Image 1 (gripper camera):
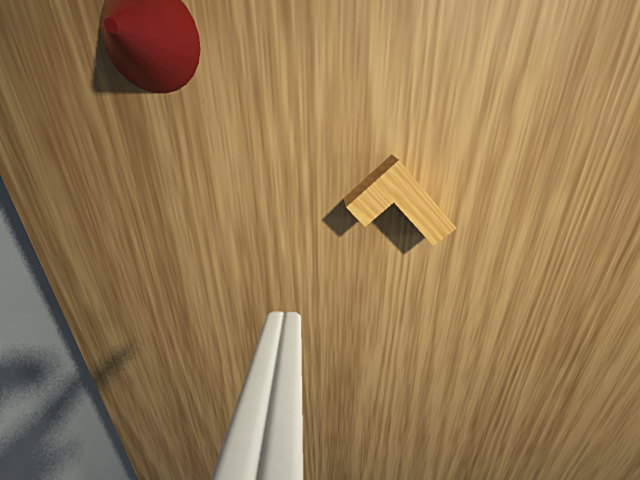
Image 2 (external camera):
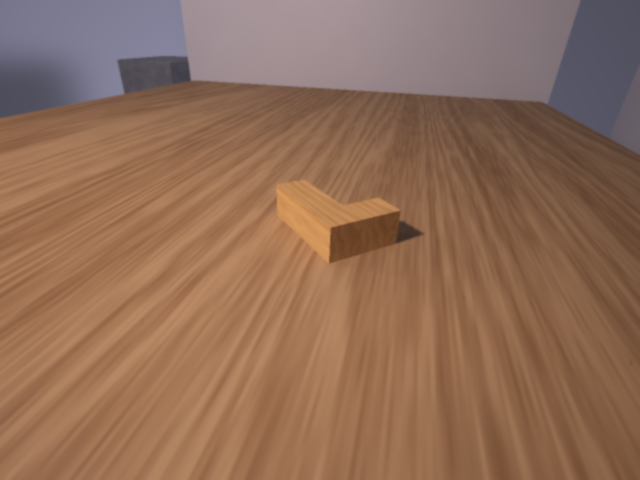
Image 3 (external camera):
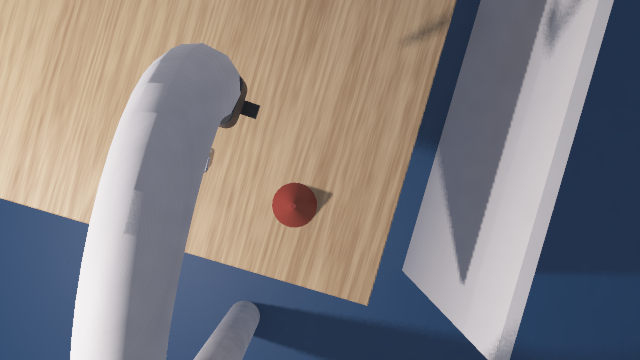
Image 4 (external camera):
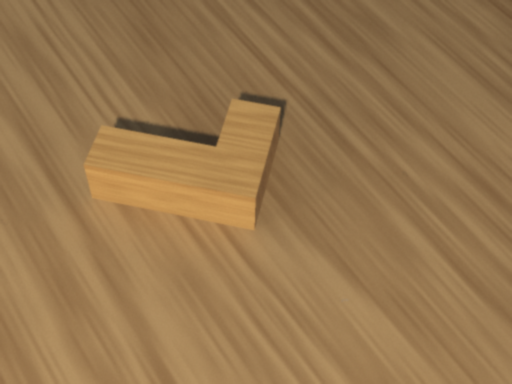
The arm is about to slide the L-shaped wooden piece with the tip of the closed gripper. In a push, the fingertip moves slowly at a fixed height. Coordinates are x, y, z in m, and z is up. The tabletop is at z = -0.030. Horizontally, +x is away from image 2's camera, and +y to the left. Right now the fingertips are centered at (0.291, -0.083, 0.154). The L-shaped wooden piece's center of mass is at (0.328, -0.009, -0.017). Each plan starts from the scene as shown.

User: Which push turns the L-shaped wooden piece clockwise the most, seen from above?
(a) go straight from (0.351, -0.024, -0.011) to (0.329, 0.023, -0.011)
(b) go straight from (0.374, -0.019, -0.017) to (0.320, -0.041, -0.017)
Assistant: (b)

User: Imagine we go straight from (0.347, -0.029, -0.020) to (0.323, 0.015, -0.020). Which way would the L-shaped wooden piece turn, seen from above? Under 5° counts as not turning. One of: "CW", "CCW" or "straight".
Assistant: CCW

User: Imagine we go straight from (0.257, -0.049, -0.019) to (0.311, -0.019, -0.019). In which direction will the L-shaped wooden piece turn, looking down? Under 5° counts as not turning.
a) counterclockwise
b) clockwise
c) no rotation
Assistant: c

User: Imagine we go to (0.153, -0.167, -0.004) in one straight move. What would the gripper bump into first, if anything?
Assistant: The cone

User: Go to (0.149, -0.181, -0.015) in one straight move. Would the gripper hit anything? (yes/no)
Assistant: yes

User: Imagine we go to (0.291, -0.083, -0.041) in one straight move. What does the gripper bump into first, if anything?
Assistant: The table
